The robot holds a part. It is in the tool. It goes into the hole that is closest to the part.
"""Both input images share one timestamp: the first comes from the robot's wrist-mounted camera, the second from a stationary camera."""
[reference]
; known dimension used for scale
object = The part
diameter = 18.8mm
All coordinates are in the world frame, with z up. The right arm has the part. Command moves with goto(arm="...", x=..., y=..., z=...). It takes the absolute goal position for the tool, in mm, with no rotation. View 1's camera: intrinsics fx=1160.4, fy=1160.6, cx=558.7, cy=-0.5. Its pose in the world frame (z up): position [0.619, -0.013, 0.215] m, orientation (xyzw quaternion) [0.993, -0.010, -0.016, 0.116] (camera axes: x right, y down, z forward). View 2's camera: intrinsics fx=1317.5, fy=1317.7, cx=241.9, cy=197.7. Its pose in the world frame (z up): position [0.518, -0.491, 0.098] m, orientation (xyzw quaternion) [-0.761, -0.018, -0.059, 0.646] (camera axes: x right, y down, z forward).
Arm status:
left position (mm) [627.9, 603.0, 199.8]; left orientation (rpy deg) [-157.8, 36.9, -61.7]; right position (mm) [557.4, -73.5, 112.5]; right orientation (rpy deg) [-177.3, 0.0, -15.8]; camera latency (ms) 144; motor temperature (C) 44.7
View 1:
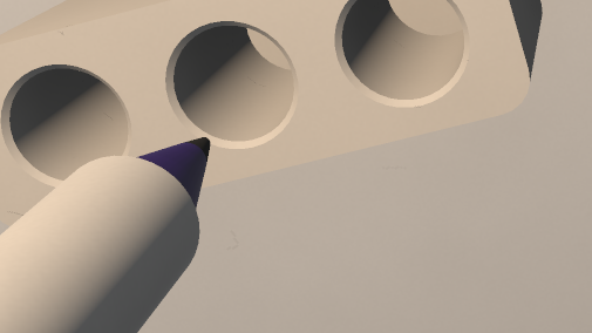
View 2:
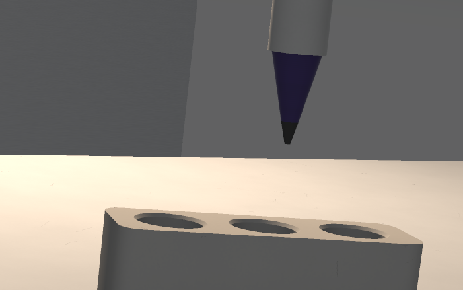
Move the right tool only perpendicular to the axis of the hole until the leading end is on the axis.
goto(arm="right", x=553.2, y=-73.0, z=112.5)
